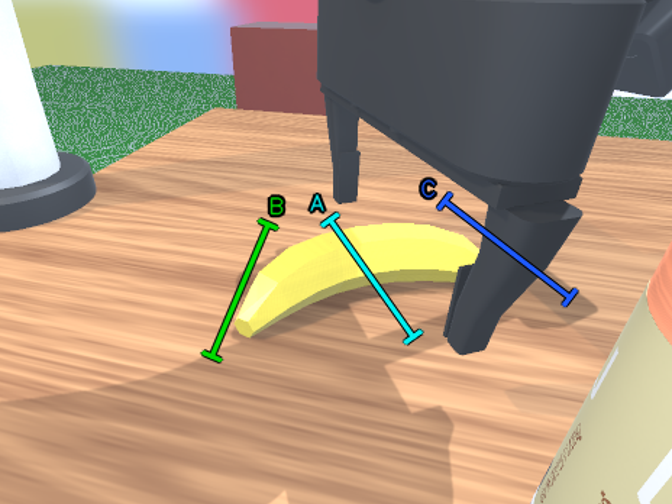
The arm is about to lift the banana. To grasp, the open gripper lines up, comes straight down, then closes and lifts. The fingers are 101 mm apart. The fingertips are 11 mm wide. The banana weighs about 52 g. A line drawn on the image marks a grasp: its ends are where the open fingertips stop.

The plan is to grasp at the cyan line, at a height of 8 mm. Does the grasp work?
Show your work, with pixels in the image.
Open fingertips: [330, 219] and [413, 336]
Way in: clear.
The fingers overlap it by 17 mm from their tips.
Width at the pads: 29 mm
Once gripped, the pads press on it head-on.
Weight: about 52 g
Center of mass: [364, 264], 6 mm horizontally from the middle of where it's gripped
The pads can hold that.
Answer: Yes
